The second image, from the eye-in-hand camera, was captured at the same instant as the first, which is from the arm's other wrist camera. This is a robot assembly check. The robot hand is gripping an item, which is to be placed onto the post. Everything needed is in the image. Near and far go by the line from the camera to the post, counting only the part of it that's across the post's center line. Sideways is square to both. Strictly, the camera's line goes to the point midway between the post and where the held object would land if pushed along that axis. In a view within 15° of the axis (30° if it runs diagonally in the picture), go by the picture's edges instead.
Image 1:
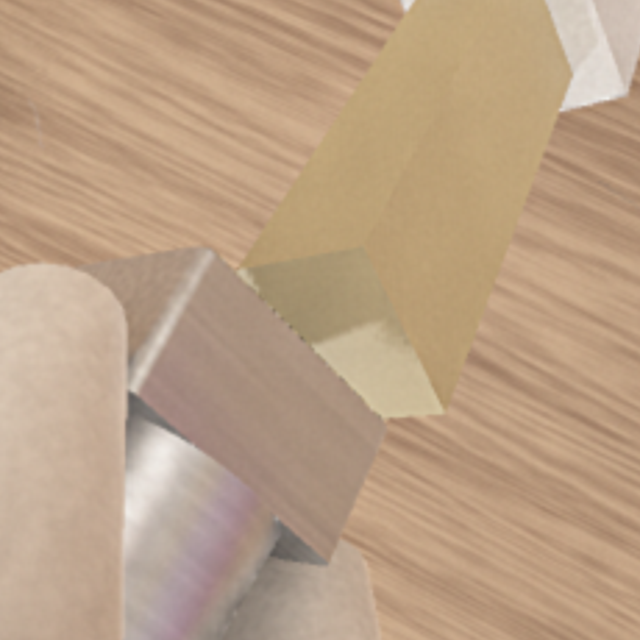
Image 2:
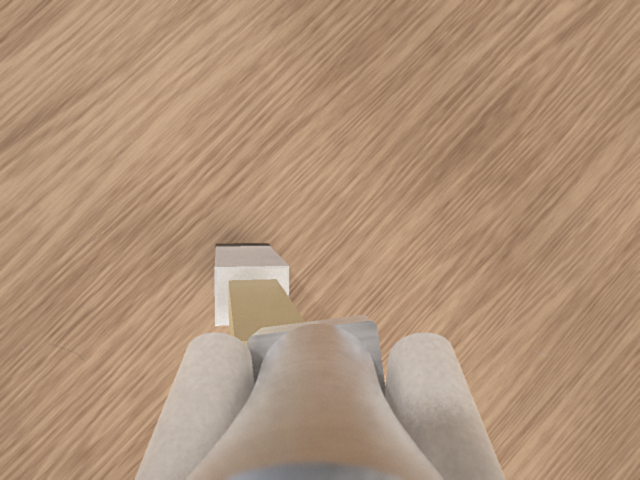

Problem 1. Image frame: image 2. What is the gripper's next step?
Swing the item's tail end 8 deg right and 17 deg farther from the camera, pivoting on its leading end. Turn it 7 deg clockwise, as seen from its tail end. Move the item 6.5 mm left. Then push it straight on.
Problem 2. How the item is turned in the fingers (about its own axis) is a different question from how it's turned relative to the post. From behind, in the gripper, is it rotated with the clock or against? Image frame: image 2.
against
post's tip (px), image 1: [340, 341]
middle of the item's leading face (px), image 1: [229, 343]
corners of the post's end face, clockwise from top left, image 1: [236, 269], [363, 246], [445, 413], [320, 423]
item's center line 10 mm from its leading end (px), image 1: [157, 478]
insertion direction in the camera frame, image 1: [0.44, -0.57, 0.69]
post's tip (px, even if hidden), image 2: [275, 366]
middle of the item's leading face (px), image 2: [317, 364]
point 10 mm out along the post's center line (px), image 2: [284, 393]
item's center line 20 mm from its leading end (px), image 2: [317, 401]
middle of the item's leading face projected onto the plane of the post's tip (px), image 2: [308, 348]
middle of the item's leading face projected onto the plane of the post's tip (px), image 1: [269, 278]
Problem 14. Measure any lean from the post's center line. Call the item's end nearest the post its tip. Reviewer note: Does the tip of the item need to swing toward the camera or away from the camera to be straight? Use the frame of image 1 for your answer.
The tip needs to swing 18° away from the camera.
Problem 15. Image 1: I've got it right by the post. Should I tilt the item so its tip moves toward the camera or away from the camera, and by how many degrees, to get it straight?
Tip away from the camera, 18°
